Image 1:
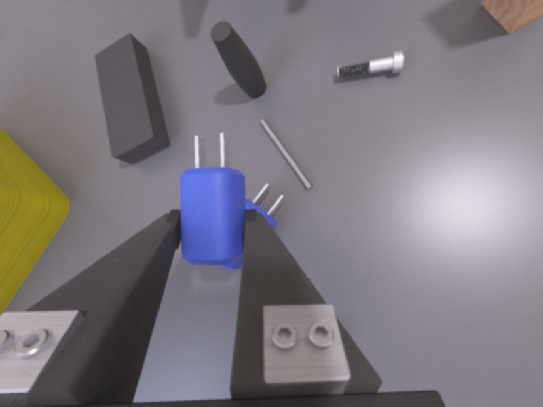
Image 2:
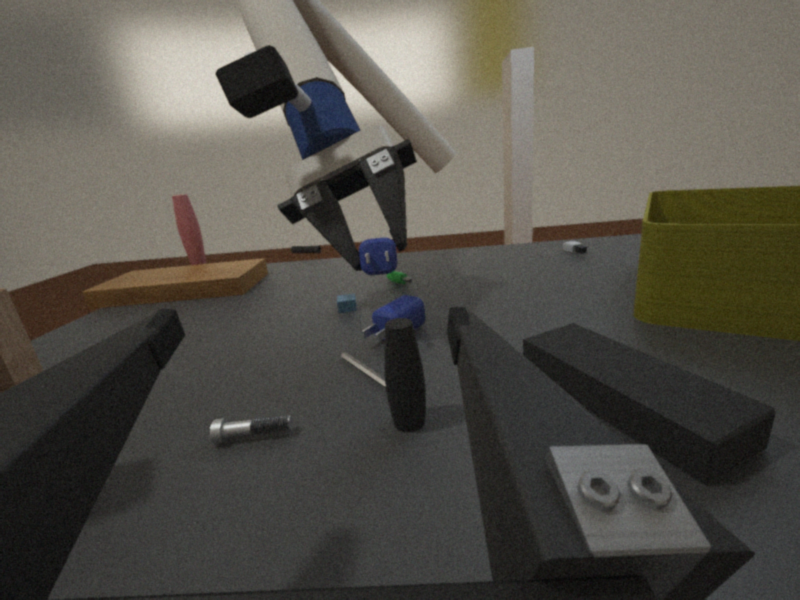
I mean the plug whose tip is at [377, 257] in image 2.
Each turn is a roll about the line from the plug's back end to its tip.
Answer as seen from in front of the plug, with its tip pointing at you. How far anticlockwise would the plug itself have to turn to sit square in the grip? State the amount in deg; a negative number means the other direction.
+20.0
